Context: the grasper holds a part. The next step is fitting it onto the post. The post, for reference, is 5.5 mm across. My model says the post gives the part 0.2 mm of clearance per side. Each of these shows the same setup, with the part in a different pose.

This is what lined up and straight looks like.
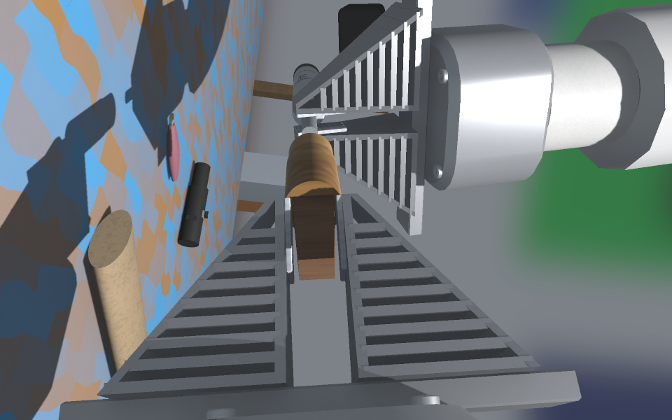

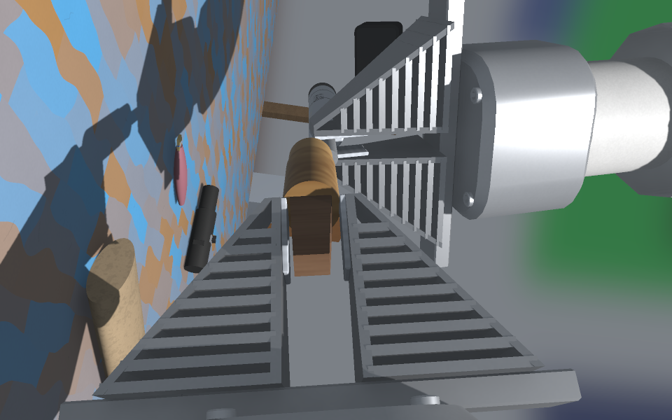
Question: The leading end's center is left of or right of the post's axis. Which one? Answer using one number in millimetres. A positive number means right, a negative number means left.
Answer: -5.6
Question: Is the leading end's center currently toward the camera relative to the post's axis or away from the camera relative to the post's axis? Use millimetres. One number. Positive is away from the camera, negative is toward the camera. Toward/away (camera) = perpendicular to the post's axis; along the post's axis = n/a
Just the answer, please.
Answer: -0.4
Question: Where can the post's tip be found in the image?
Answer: [329, 158]
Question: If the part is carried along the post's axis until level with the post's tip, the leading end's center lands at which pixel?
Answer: [310, 158]

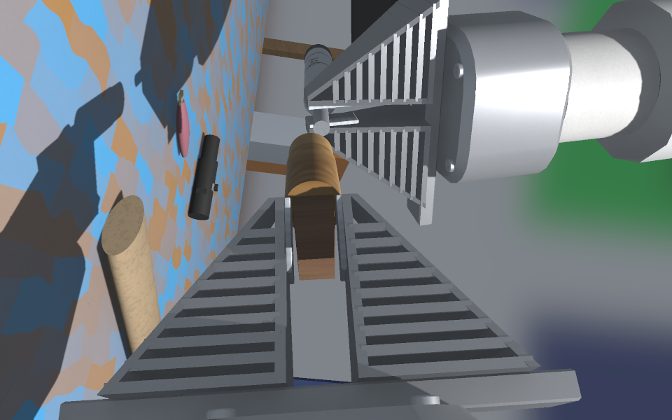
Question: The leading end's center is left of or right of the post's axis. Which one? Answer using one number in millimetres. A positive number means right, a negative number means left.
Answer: -3.6
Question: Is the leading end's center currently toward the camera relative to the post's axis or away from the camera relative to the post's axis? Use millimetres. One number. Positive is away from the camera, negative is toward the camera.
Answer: 0.9
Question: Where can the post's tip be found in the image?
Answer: [321, 128]
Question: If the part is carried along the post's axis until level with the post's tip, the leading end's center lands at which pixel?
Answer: [310, 131]

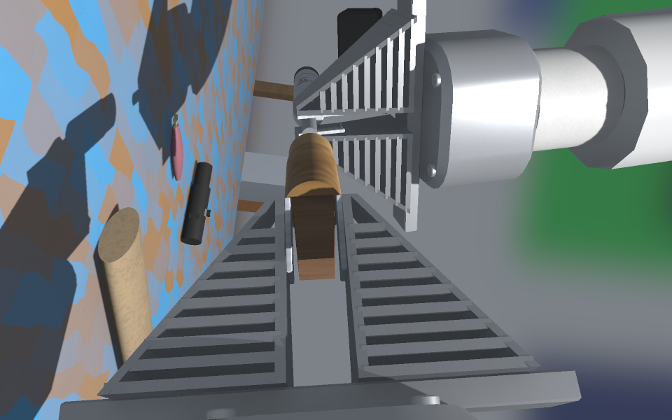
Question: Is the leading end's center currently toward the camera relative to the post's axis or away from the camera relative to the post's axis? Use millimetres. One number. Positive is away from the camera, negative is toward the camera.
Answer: -3.2
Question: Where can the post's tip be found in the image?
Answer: [309, 135]
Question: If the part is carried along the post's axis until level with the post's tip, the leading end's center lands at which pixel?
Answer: [309, 126]

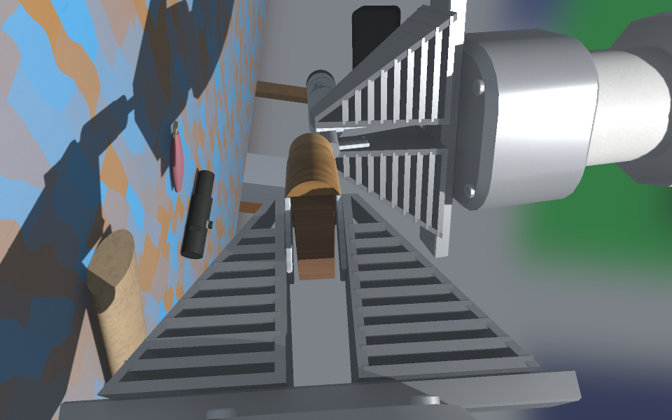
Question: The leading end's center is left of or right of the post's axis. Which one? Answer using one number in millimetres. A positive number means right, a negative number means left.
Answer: -6.2
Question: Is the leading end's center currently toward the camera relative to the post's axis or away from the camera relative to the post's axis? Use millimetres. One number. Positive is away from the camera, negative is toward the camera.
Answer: 0.1
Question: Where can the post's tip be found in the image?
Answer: [330, 151]
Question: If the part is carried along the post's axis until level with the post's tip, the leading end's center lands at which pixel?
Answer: [310, 153]

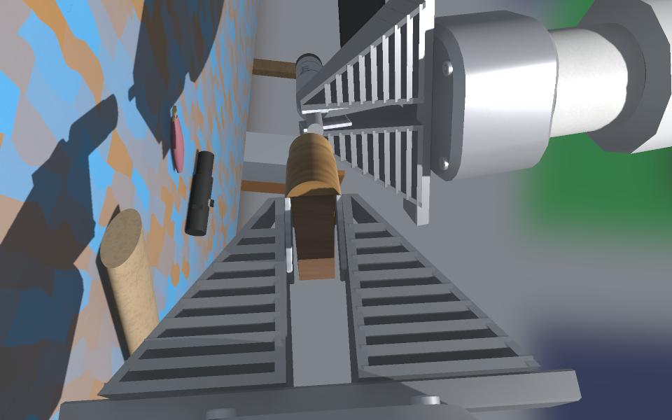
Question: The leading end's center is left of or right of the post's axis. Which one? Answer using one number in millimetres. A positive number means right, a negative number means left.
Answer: -2.1
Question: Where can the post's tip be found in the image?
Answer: [315, 131]
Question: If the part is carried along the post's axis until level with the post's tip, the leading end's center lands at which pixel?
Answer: [309, 131]

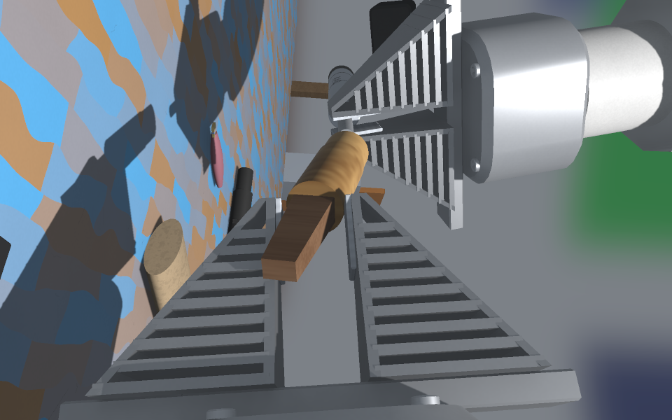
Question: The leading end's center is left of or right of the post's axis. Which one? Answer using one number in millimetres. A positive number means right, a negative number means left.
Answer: -0.2
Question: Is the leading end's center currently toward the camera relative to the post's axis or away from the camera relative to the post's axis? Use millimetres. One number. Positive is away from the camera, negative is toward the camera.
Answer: -3.3
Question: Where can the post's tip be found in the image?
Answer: [346, 136]
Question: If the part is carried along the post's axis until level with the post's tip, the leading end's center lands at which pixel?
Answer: [344, 127]

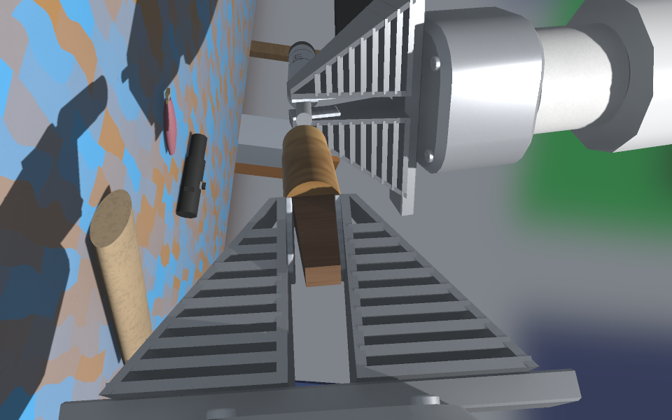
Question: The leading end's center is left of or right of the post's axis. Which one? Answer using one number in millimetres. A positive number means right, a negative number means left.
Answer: 0.0
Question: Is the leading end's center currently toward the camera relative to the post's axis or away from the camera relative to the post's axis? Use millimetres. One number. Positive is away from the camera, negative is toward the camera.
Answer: -1.4
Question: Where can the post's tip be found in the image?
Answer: [304, 120]
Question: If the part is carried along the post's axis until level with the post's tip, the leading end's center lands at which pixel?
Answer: [303, 116]
